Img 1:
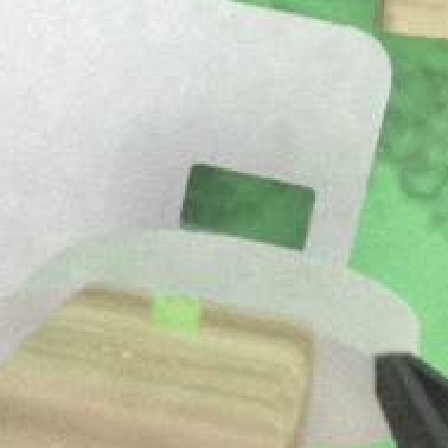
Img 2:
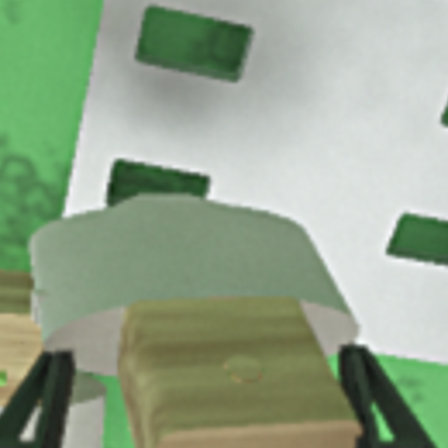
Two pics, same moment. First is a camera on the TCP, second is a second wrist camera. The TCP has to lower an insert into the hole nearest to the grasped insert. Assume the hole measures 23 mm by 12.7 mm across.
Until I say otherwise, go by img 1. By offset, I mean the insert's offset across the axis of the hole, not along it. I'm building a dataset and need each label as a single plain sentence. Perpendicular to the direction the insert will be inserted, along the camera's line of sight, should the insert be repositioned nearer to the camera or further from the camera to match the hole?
It should be repositioned nearer to the camera.
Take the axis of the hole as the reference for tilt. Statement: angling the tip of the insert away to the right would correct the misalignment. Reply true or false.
false
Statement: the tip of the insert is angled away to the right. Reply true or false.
true
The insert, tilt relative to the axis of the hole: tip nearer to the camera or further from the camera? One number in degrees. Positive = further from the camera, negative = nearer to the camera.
2
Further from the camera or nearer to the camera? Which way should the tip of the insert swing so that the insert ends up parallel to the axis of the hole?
nearer
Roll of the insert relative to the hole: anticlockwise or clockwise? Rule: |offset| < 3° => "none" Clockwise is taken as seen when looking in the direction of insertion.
anticlockwise
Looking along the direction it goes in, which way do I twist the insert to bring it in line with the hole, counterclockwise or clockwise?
Twist it 6° clockwise.
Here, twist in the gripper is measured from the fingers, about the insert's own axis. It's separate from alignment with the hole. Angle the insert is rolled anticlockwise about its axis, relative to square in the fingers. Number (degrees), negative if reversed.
-8
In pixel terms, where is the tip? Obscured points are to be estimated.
(244, 270)
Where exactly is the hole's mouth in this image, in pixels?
(247, 209)
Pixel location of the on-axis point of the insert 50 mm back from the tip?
(176, 386)
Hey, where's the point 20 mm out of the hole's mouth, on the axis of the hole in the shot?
(247, 241)
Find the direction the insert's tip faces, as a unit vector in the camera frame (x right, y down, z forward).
[0.22, -0.11, 0.97]
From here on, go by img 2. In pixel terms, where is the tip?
(161, 204)
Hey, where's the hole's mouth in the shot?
(158, 190)
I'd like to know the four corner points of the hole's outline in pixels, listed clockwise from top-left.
(113, 157), (214, 175), (200, 222), (102, 205)
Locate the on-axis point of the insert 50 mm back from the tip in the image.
(217, 362)
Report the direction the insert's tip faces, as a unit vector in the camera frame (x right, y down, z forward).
[-0.22, -0.59, 0.78]
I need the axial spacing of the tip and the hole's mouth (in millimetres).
16.3 mm
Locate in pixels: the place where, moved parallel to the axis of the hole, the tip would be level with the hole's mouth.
(160, 167)
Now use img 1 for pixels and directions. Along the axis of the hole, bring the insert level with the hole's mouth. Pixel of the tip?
(244, 242)
